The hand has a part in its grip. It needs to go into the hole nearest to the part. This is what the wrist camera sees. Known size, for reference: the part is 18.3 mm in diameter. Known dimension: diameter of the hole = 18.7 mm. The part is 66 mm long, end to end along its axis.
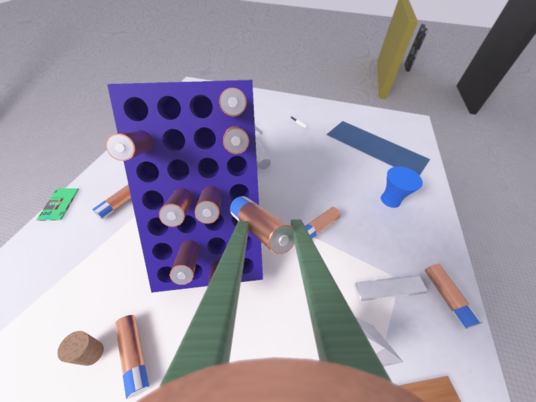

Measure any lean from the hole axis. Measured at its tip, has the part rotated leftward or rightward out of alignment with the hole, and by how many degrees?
Leftward, 19°
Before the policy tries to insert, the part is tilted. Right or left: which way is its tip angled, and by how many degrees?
Left, 19 degrees
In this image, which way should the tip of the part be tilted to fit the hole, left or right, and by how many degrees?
Right, 19 degrees
